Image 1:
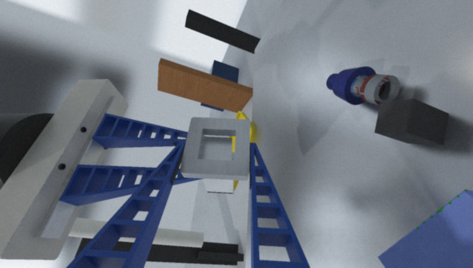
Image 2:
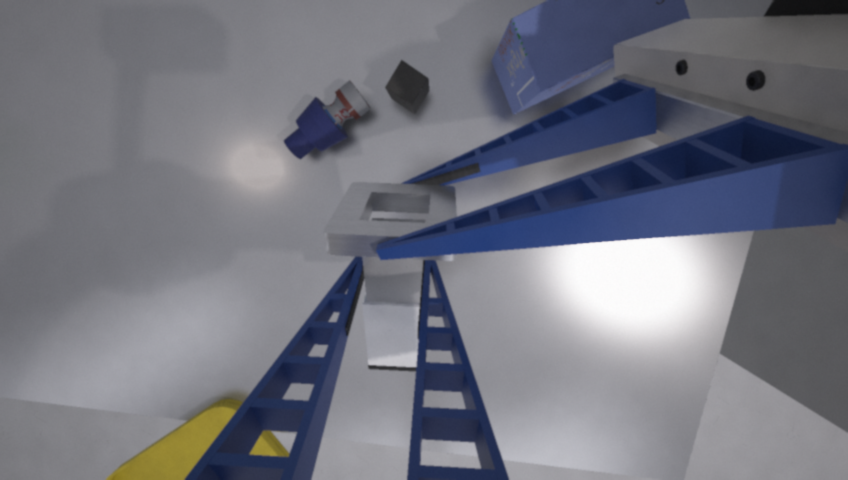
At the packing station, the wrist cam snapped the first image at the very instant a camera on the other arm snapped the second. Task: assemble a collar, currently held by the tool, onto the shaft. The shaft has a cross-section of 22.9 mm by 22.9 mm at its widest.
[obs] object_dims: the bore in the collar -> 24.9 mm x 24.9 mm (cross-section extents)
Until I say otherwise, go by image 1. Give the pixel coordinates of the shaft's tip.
[216, 149]
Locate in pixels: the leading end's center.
[218, 149]
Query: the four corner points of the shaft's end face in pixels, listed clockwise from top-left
[203, 136], [232, 137], [230, 164], [199, 162]
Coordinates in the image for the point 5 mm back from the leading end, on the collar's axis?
[218, 146]
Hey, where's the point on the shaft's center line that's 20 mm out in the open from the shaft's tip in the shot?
[213, 135]
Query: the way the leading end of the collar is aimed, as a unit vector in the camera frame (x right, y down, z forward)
[0.00, 0.54, 0.84]
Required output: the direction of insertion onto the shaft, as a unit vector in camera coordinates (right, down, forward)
[0.00, 0.55, 0.84]
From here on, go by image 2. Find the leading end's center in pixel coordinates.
[397, 226]
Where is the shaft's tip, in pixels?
[395, 232]
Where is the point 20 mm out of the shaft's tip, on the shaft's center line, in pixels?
[393, 185]
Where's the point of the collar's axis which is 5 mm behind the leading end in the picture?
[397, 215]
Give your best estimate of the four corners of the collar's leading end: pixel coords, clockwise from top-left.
[354, 200], [453, 204], [456, 261], [324, 255]
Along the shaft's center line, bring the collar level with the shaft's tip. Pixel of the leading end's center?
[397, 229]
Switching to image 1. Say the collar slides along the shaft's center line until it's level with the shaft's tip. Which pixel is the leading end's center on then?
[218, 150]
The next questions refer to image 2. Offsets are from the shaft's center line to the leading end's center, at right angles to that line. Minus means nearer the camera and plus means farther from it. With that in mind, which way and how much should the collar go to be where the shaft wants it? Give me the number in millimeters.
-1.8 mm
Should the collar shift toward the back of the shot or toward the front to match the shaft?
Toward the front
